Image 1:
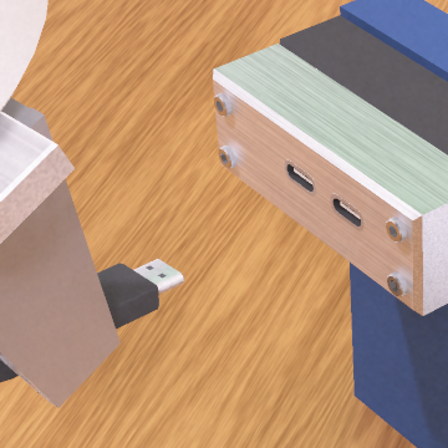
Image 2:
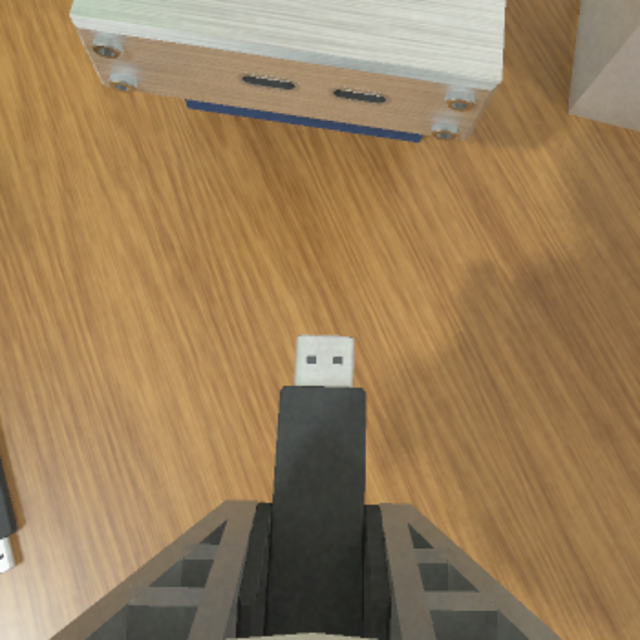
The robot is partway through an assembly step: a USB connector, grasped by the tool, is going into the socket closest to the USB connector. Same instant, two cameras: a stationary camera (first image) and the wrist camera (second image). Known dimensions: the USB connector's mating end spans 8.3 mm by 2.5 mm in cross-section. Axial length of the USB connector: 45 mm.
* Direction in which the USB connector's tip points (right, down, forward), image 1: [0.71, -0.38, 0.59]
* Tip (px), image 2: (325, 337)
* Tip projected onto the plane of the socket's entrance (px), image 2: (360, 82)
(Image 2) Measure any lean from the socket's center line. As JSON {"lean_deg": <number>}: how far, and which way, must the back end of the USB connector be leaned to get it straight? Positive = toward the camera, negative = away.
{"lean_deg": -4.2}
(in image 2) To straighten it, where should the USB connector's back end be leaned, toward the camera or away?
It should be leaned away from the camera.
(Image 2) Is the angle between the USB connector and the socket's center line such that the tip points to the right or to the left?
Left
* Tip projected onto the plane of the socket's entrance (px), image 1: (345, 190)
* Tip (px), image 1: (170, 270)
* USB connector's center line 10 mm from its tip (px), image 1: (127, 291)
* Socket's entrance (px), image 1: (347, 212)
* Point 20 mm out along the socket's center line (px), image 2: (344, 208)
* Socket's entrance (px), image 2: (359, 96)
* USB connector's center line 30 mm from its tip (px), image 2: (315, 590)
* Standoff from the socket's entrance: 41 mm
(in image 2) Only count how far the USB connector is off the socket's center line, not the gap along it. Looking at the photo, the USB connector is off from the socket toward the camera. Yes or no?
Yes
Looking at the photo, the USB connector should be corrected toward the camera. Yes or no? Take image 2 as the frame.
No
